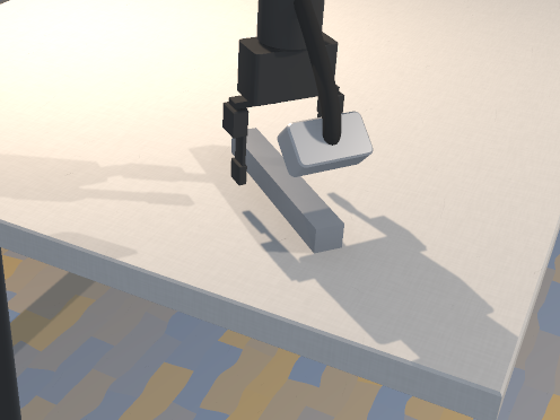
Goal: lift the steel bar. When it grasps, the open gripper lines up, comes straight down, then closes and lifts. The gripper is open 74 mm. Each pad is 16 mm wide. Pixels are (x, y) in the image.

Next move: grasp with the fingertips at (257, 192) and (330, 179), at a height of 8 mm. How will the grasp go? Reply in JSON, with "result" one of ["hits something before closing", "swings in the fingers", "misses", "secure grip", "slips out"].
{"result": "secure grip"}
